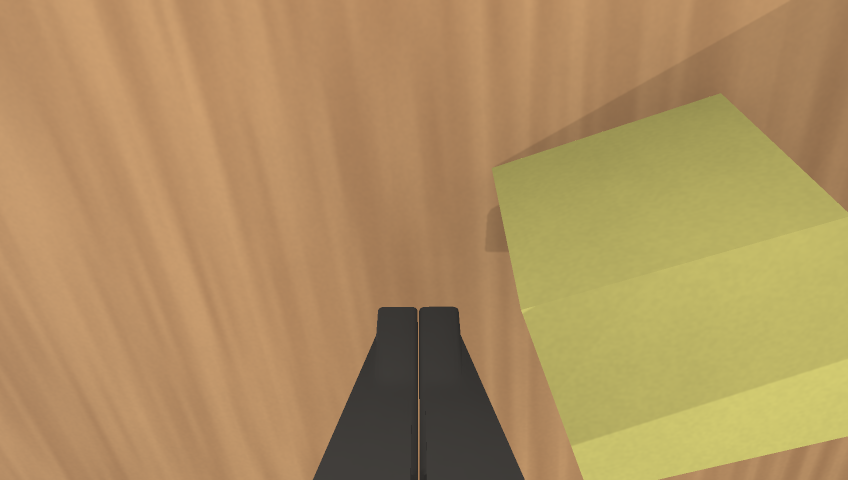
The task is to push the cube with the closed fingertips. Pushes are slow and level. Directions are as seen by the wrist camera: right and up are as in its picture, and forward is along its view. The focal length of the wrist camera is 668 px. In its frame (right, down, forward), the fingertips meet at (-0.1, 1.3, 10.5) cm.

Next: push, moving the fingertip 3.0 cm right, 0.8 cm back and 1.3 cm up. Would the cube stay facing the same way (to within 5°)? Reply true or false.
false

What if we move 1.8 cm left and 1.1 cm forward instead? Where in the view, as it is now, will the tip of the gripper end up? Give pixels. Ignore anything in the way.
(315, 317)

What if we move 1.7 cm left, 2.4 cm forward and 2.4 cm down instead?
(330, 433)

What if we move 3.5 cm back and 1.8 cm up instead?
(415, 195)
